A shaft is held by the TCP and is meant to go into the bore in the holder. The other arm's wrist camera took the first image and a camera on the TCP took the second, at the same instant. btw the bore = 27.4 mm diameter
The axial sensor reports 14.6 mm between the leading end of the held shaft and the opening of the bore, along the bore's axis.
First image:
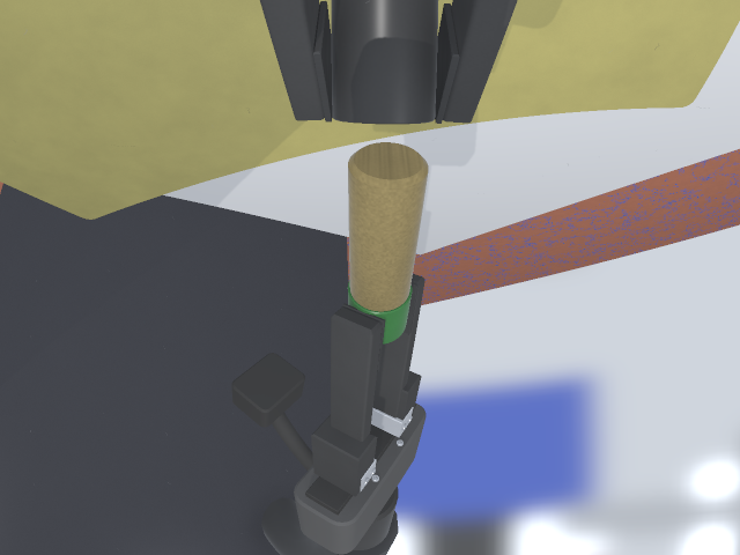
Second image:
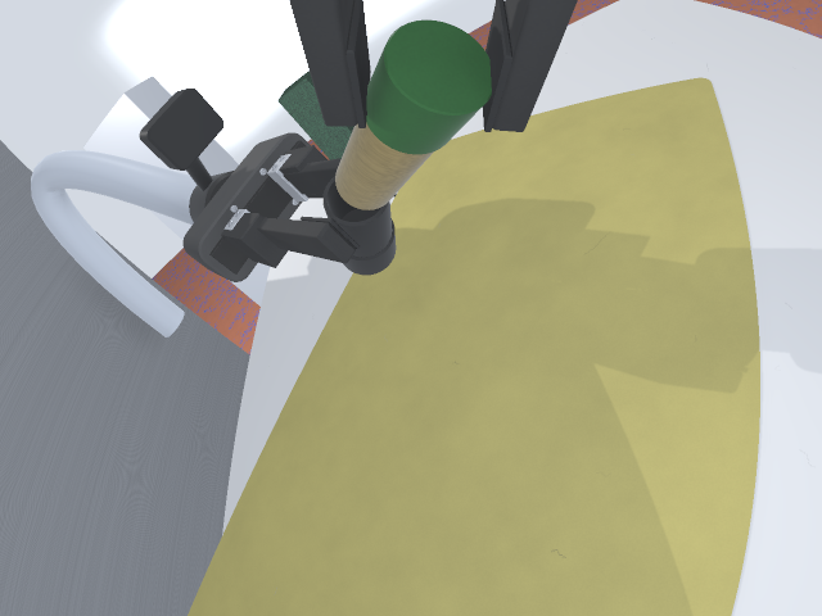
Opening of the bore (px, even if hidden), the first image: (383, 118)
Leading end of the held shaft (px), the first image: (388, 159)
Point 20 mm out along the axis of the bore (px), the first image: (382, 179)
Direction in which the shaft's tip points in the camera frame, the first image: [0.03, -0.64, -0.76]
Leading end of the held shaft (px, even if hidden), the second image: (365, 181)
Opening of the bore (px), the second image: (355, 196)
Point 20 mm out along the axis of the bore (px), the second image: (350, 173)
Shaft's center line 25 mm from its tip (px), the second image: (378, 160)
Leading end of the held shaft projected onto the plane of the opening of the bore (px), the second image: (368, 198)
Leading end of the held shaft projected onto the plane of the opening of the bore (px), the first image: (389, 116)

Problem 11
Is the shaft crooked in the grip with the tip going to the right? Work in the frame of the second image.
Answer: No

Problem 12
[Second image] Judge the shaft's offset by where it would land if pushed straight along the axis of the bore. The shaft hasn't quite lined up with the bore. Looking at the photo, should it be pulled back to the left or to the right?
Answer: It should be pulled back to the left.

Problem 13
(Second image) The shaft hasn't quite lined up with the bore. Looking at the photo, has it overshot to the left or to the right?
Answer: It has overshot to the right.

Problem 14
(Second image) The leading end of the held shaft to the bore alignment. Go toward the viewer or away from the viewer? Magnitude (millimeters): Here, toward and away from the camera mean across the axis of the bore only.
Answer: 2.4 mm away

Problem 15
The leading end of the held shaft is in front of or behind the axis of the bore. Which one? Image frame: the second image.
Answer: In front

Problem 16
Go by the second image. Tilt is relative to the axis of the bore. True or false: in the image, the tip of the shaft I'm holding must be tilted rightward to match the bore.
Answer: True

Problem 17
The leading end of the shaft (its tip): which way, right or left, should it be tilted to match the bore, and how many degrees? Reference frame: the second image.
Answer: Right, 14°

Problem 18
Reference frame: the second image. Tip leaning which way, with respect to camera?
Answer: Away from the camera.

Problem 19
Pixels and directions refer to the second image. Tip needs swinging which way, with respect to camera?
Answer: Toward the camera.

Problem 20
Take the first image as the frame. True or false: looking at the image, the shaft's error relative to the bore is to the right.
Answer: True

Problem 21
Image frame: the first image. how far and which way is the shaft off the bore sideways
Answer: 1.8 mm right

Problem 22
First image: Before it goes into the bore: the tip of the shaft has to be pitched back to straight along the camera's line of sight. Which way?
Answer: Away from the lens

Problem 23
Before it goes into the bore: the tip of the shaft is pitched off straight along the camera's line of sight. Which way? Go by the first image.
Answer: Toward the lens
